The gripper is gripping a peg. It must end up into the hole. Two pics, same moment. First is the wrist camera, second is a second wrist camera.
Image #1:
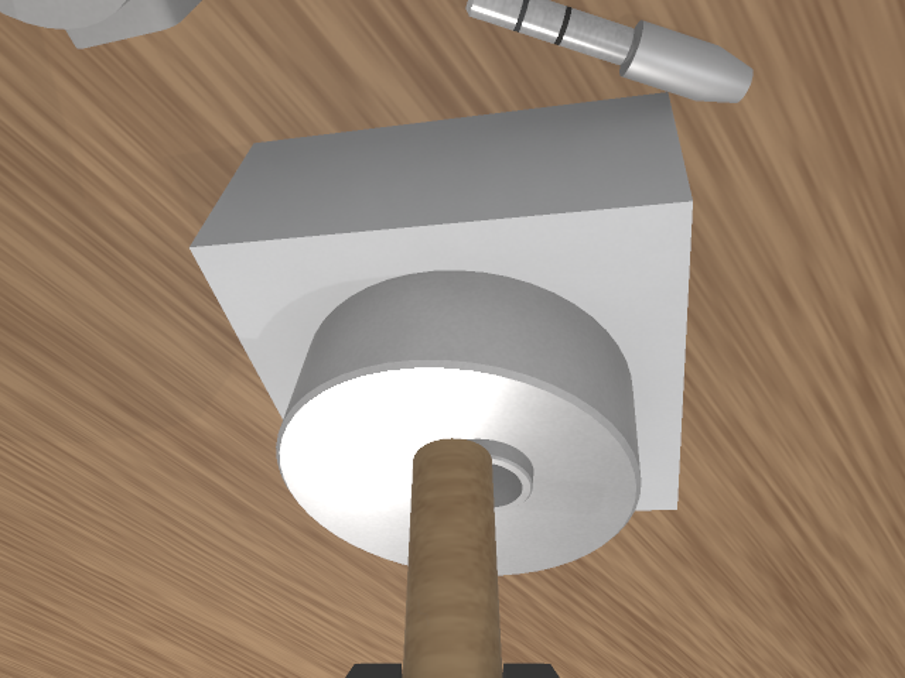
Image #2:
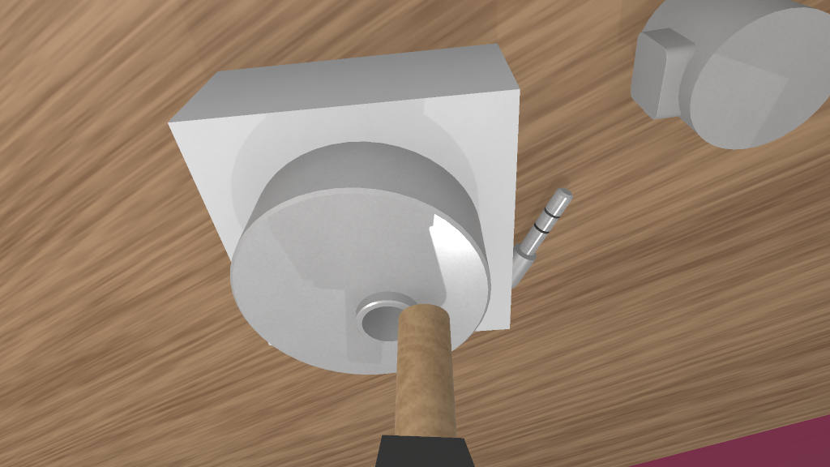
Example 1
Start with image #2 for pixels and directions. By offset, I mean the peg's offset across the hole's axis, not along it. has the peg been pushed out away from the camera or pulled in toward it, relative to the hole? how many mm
pulled in toward the camera, 4 mm
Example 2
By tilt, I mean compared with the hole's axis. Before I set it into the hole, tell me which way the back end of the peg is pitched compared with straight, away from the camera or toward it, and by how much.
Away from the camera by 6°
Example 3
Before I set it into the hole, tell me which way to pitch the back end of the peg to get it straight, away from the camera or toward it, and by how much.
Toward the camera by 6°
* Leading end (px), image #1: (452, 462)
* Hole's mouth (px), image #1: (482, 485)
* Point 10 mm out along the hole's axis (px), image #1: (477, 537)
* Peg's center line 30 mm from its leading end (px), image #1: (452, 648)
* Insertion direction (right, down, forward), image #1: [0.11, -0.70, 0.71]
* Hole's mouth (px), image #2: (388, 324)
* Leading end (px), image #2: (424, 319)
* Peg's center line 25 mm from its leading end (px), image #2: (425, 416)
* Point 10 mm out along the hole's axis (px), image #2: (386, 355)
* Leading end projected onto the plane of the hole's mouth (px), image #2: (423, 313)
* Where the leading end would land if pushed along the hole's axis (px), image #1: (453, 452)
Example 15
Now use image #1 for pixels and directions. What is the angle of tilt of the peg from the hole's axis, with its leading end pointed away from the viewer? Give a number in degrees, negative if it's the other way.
0
